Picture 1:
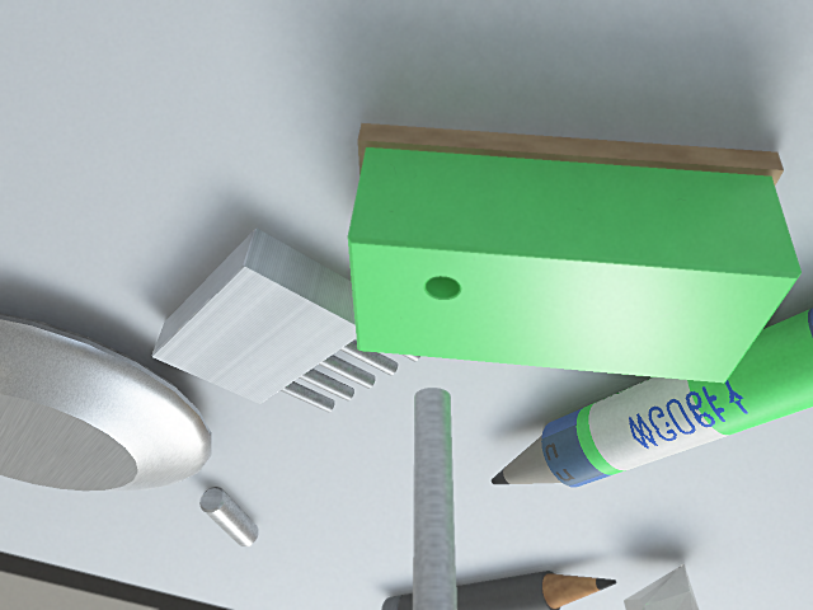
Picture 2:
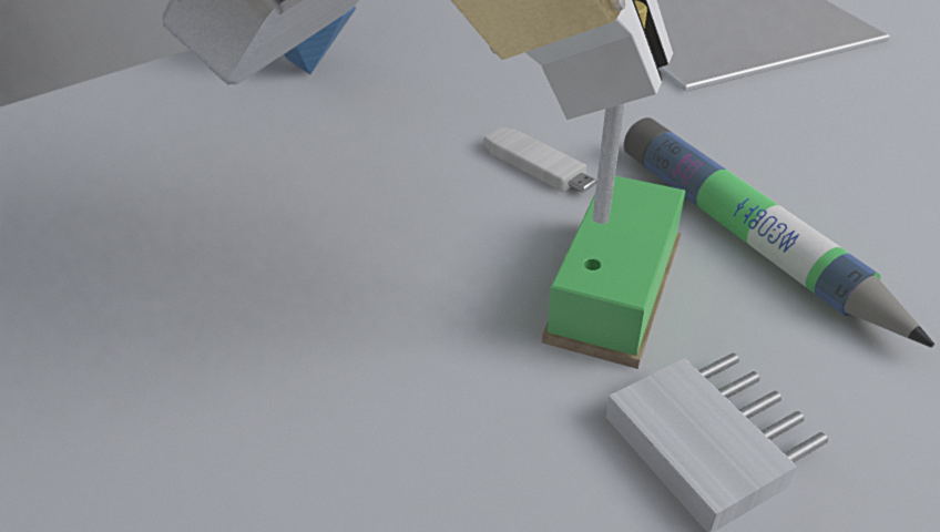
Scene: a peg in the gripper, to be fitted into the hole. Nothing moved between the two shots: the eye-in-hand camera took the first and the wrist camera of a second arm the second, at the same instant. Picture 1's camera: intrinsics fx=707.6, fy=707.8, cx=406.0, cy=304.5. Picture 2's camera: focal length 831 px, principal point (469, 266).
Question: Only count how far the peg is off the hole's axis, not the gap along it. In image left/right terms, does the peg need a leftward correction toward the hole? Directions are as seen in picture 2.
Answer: Yes
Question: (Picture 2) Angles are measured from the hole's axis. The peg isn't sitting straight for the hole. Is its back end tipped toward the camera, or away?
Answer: Away
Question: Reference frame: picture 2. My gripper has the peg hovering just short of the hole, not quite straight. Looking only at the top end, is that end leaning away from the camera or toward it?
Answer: Away from the camera.
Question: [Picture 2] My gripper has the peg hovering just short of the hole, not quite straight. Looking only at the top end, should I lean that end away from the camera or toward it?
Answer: Toward the camera.
